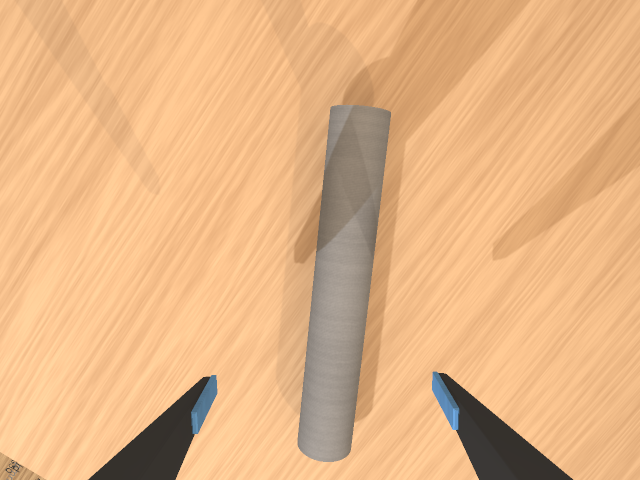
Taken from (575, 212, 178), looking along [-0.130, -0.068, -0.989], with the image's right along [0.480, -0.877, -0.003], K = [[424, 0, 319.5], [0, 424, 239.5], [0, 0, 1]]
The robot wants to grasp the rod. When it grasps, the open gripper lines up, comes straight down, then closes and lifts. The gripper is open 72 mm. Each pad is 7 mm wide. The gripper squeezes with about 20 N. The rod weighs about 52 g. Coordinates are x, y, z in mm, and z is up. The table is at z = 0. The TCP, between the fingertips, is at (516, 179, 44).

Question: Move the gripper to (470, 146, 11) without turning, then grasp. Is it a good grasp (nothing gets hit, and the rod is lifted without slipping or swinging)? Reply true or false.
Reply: false
